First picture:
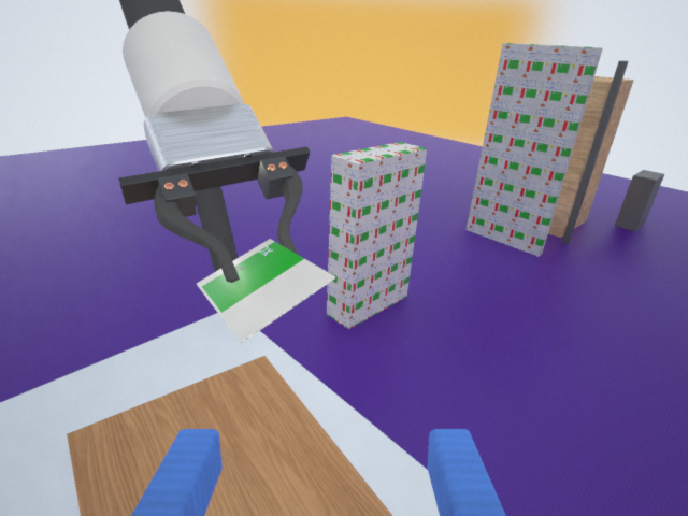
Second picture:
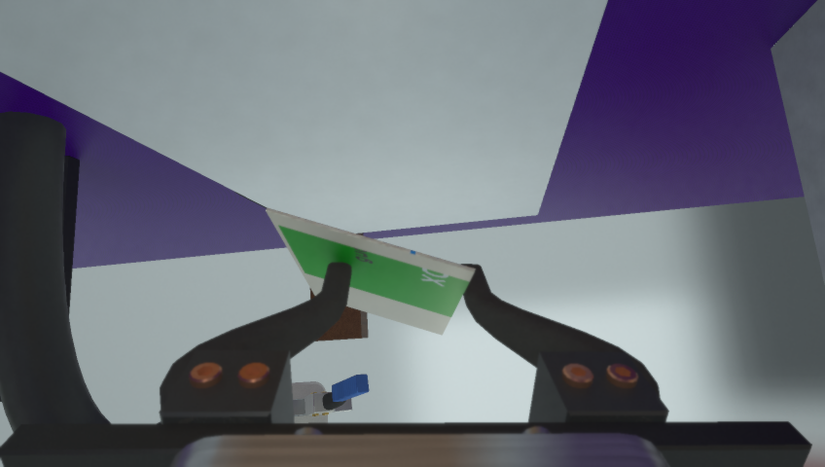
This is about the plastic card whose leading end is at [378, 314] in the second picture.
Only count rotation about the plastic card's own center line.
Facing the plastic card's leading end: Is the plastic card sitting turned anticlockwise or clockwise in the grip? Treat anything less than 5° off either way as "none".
anticlockwise
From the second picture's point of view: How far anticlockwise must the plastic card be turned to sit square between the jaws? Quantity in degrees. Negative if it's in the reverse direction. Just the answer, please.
17
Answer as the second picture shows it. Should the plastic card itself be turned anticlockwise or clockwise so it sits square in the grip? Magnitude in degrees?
17° anticlockwise
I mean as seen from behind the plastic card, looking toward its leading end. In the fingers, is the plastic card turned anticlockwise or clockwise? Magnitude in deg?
17° clockwise
